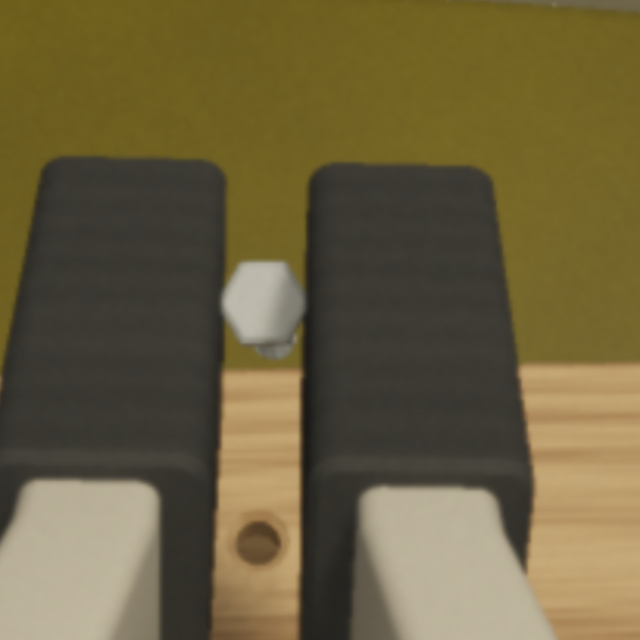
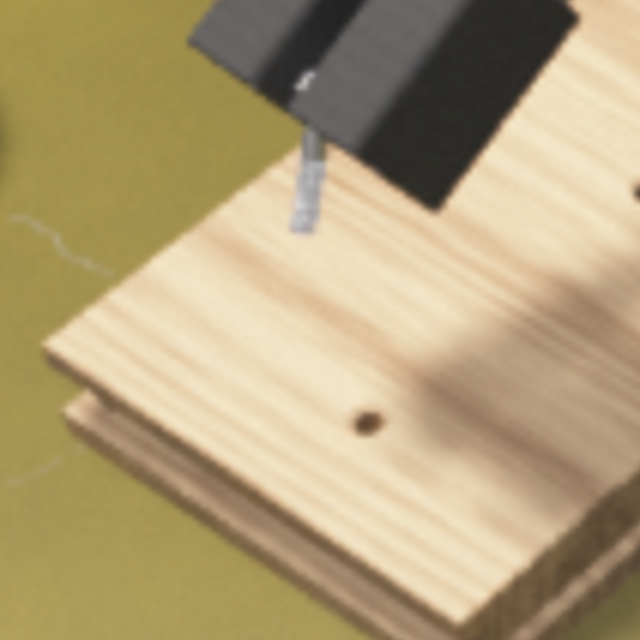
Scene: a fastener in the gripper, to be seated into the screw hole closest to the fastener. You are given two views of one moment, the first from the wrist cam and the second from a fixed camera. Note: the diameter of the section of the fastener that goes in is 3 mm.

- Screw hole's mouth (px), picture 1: (258,540)
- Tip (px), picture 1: (273,337)
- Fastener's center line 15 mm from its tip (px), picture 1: (266,311)
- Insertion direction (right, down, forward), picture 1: [-0.04, 0.59, 0.81]
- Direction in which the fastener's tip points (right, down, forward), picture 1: [0.01, 0.30, 0.95]
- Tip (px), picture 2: (303,230)
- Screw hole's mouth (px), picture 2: (367,420)
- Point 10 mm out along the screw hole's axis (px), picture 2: (354,362)
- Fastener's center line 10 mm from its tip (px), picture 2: (314,155)
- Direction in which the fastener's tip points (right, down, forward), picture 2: [-0.24, 0.82, 0.53]
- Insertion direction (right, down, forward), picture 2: [-0.01, 0.70, 0.72]
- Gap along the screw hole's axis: 33.4 mm
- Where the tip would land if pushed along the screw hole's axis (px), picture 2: (348,428)
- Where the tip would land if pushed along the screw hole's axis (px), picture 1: (267,512)
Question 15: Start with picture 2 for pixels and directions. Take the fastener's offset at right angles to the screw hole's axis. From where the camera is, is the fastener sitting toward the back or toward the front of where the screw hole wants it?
front
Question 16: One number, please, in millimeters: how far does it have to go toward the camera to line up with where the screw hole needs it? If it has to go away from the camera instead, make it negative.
-0.6 mm
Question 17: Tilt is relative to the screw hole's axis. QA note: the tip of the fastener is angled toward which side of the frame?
Left
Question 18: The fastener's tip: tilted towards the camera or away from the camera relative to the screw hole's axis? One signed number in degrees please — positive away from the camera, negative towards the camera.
-8.1
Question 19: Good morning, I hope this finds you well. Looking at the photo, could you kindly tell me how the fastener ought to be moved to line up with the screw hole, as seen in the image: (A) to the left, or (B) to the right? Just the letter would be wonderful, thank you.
B
